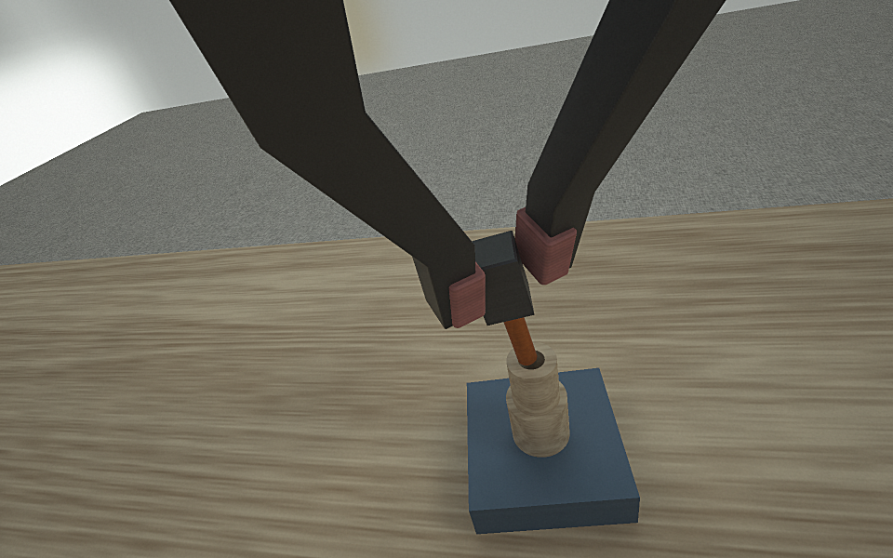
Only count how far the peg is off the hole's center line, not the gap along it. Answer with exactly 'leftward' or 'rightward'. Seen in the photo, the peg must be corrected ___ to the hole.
rightward

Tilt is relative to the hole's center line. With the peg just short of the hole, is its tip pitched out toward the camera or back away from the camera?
Back away from the camera

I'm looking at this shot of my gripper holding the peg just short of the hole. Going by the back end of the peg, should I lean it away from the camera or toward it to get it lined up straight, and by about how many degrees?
Away from the camera, 4°

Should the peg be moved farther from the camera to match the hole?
Yes

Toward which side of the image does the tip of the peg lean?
Right
